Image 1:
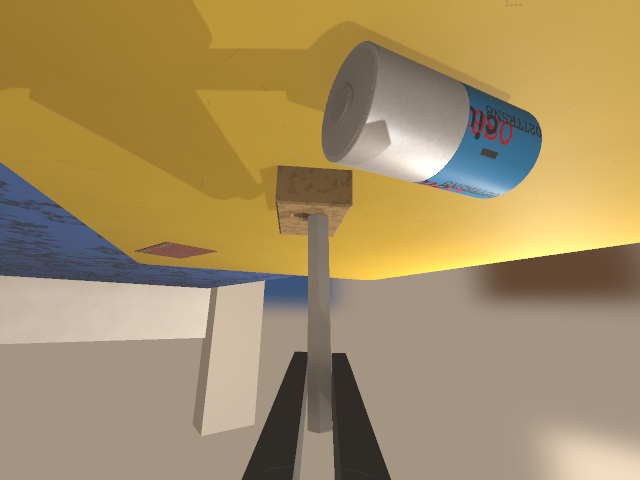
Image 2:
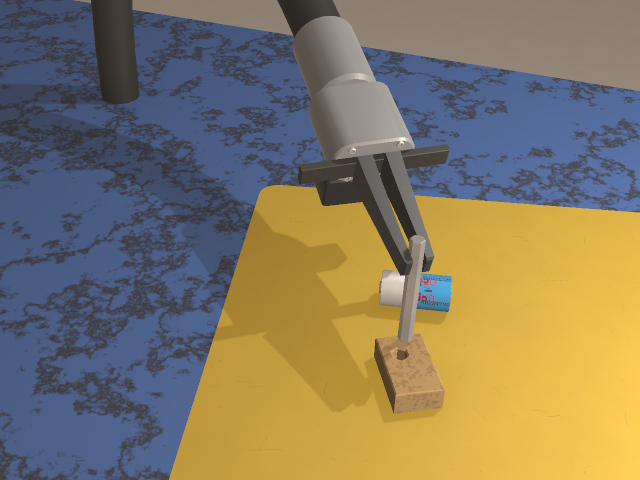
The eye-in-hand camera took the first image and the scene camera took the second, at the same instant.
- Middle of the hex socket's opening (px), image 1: [303, 217]
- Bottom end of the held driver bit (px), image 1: [318, 216]
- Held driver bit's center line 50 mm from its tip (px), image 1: [319, 339]
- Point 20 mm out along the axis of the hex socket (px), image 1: [301, 259]
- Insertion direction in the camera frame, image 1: [0.03, -0.97, 0.25]
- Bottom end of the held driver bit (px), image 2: [404, 338]
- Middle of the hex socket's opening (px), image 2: [399, 353]
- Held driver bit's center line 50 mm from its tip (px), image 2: [412, 277]
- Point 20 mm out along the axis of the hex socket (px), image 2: [402, 330]
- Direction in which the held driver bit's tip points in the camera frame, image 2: [-0.04, 0.83, 0.56]
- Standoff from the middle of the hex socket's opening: 2.8 mm
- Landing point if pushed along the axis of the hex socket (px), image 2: [404, 341]
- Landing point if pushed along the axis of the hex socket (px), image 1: [318, 210]

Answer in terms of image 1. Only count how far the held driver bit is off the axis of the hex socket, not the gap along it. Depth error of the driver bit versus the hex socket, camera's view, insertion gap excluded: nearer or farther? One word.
nearer

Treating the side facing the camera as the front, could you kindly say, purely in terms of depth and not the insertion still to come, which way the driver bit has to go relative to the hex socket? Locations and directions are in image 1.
Toward the back

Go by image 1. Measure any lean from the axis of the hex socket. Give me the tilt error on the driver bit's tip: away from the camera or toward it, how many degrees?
Away from the camera, 2°

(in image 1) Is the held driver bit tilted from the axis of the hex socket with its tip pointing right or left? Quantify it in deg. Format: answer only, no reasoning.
Left, 2°

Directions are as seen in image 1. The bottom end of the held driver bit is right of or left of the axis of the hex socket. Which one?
Right

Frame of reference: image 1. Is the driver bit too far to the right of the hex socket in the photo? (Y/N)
Y

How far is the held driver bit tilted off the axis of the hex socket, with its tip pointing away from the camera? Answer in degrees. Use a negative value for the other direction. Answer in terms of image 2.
-2
